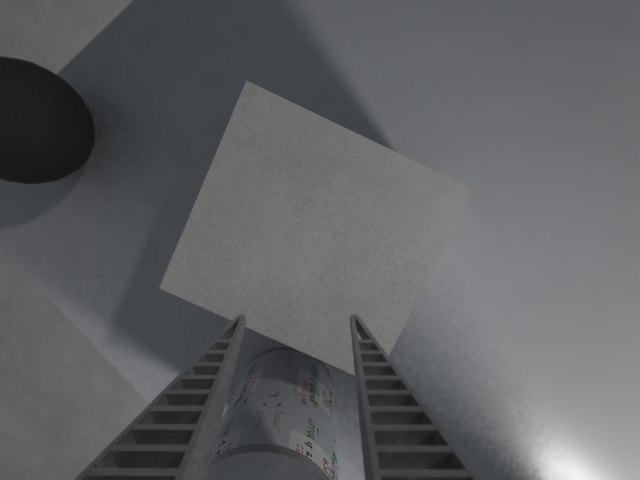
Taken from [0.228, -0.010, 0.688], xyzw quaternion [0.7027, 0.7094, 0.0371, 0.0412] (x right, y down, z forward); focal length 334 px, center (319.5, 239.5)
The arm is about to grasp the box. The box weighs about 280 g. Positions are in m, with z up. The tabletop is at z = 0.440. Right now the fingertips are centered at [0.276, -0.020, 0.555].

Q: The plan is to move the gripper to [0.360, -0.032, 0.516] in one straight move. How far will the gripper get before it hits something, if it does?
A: About 0.060 m
